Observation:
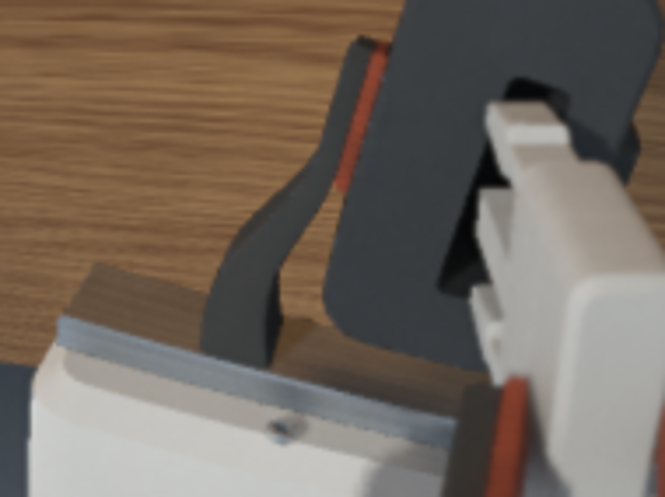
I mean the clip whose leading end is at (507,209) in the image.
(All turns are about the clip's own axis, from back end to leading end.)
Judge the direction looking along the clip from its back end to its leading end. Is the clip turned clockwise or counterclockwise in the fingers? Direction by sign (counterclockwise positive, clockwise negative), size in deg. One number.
-6.2
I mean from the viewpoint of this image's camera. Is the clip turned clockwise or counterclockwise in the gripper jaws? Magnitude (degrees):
Clockwise, 6.2 degrees
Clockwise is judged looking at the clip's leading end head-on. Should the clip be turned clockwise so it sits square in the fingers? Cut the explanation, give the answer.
Yes
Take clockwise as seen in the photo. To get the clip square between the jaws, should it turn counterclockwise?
Yes
